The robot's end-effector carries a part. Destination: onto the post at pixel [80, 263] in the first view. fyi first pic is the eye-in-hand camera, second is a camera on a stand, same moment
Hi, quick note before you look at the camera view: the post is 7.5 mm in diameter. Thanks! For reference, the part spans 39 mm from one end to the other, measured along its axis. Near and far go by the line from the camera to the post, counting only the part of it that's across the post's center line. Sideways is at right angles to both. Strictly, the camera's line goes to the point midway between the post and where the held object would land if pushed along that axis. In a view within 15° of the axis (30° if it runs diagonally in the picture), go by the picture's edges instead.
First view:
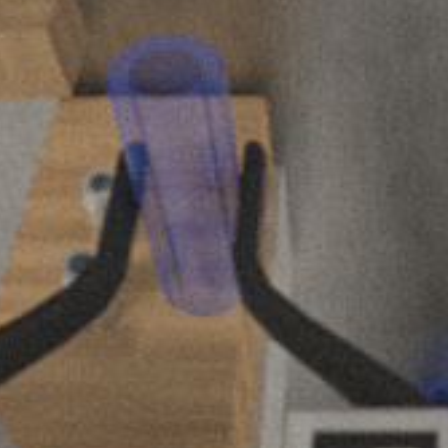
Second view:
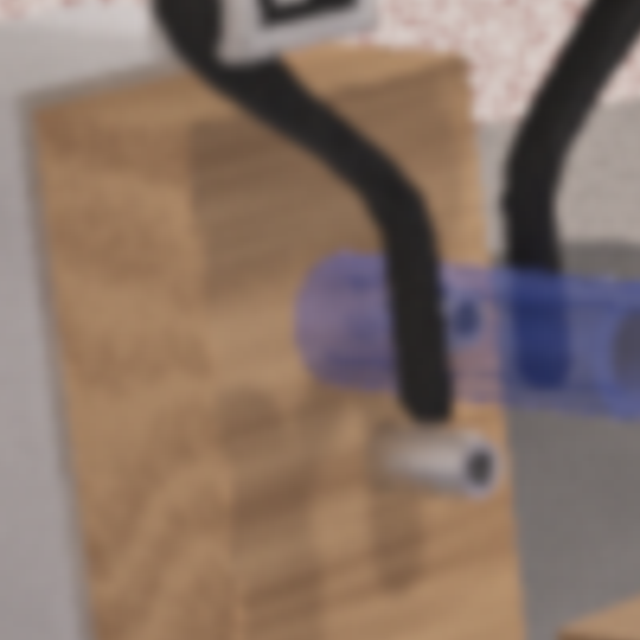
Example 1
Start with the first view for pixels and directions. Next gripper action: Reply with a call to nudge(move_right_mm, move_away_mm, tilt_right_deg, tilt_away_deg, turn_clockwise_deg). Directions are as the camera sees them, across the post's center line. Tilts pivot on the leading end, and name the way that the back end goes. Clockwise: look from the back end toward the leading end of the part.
nudge(-16.2, 11.2, 0, 1, 0)
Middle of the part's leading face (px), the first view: (208, 278)
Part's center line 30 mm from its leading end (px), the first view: (177, 132)
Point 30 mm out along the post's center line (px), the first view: (27, 117)
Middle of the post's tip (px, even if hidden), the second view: (466, 318)
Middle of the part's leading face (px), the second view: (339, 319)
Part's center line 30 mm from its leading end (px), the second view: (566, 343)
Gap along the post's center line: 2.6 mm
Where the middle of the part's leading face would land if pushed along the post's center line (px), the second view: (320, 317)
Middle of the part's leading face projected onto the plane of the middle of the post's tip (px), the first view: (210, 288)

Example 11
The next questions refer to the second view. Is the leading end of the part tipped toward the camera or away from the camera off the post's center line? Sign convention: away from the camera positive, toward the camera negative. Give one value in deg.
0.3
